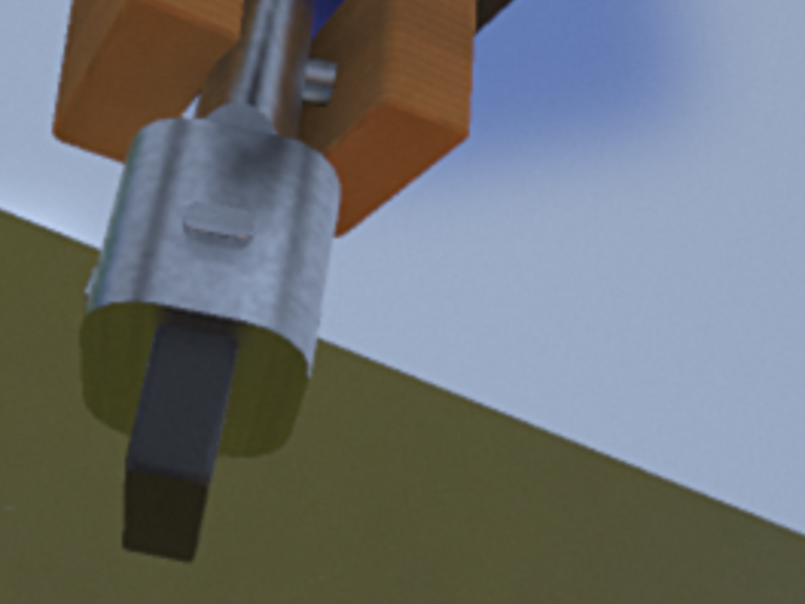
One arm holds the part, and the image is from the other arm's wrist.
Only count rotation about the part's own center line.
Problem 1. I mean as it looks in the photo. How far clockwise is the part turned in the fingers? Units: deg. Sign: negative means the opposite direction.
-21

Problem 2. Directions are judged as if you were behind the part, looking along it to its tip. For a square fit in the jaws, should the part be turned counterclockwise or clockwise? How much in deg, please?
counterclockwise, 21°
